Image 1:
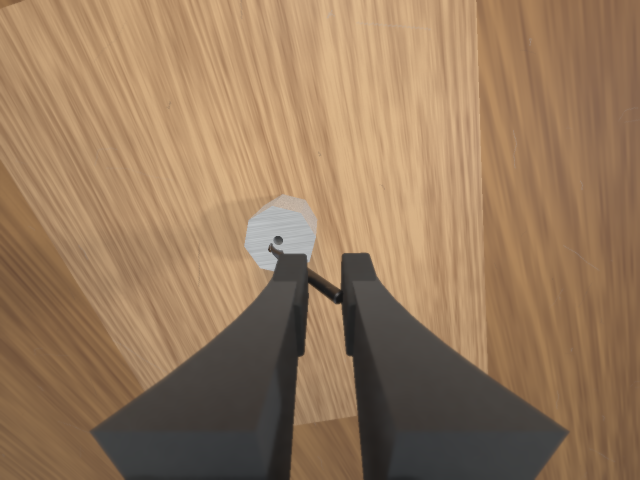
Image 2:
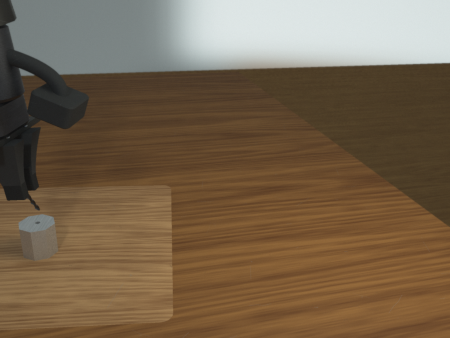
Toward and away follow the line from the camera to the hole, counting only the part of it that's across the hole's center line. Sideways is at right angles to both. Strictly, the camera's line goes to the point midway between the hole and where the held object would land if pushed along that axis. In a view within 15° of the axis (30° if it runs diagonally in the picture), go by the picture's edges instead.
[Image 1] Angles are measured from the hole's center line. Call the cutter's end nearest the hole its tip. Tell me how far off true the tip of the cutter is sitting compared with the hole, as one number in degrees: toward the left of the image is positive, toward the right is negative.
30°
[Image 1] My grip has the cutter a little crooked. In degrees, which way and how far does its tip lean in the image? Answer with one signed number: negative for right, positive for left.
30°
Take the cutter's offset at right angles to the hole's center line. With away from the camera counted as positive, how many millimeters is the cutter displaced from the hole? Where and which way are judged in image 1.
-1.7 mm
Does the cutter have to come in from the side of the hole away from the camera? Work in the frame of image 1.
No
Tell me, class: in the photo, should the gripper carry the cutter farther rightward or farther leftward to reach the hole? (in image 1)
It should carry it farther rightward.
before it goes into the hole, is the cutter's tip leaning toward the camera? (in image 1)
no
